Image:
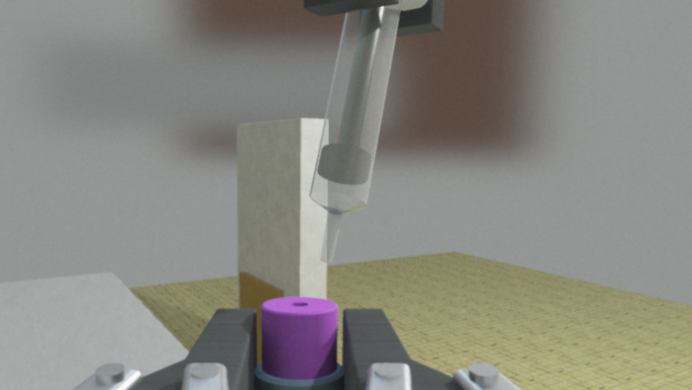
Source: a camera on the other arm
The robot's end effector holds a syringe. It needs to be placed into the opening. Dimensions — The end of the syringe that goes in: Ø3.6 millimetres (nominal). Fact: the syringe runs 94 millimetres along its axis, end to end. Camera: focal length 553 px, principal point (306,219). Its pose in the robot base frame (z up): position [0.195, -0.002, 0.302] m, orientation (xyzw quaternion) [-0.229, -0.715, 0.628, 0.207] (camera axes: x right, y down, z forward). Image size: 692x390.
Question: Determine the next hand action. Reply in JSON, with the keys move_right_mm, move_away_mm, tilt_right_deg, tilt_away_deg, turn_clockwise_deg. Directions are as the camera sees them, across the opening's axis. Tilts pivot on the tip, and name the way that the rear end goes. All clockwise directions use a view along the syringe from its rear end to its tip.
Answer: {"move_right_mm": -6.0, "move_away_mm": -17.3, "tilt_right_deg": -11, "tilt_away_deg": -18, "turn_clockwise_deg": 0}

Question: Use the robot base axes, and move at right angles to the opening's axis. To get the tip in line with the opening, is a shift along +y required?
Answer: yes

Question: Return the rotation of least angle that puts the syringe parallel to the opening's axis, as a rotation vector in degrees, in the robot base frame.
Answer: [-8, 19, 1]

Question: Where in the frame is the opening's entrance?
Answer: (299,304)

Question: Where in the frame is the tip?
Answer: (326,261)

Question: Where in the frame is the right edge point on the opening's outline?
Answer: (308,304)

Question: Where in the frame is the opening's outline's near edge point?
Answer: (299,306)

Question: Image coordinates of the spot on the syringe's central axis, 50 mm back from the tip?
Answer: (360,77)

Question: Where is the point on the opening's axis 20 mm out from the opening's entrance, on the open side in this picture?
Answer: (299,210)

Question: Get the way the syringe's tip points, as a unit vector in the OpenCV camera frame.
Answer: [-0.19, 0.95, -0.24]

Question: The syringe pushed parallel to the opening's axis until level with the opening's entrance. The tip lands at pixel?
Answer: (326,288)
